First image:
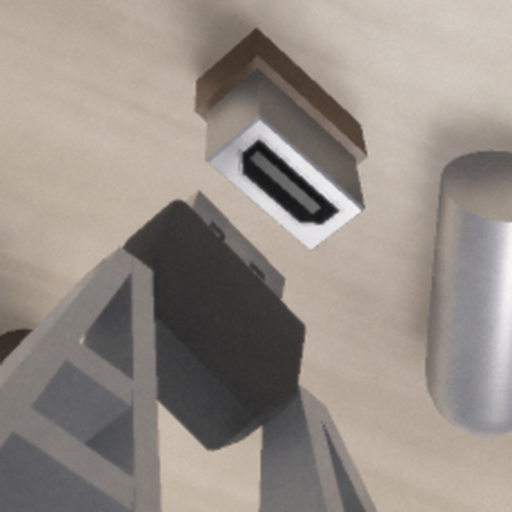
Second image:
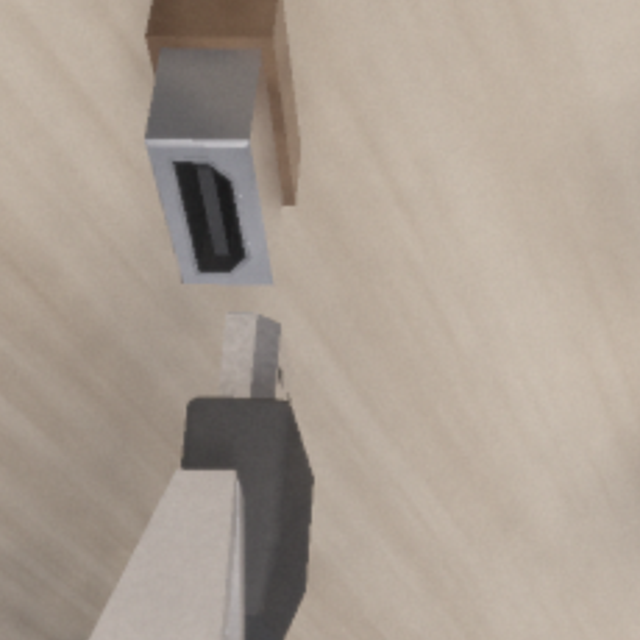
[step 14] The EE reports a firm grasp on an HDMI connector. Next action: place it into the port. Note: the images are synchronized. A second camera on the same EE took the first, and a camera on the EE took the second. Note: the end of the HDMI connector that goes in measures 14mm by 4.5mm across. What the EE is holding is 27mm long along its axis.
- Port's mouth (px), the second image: [212, 220]
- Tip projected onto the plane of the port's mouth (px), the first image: [229, 188]
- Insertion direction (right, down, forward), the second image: [0.01, -0.86, 0.51]
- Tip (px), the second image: [263, 346]
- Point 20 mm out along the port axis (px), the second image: [188, 394]
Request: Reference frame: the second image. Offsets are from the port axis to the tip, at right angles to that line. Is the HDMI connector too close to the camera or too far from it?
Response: Too far
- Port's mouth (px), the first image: [285, 186]
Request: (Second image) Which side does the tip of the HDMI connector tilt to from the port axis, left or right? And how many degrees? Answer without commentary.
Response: Left, 1 degree
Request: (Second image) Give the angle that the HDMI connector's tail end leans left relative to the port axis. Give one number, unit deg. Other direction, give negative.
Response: -1
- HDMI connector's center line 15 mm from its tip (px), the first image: [206, 315]
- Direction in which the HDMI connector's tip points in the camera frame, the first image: [0.17, -0.23, 0.96]
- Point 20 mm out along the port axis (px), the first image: [294, 296]
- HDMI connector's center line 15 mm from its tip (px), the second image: [250, 500]
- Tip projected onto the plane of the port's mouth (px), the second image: [273, 255]
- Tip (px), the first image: [228, 244]
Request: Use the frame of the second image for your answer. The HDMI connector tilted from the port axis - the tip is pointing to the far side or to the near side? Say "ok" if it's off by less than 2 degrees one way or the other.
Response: Near side
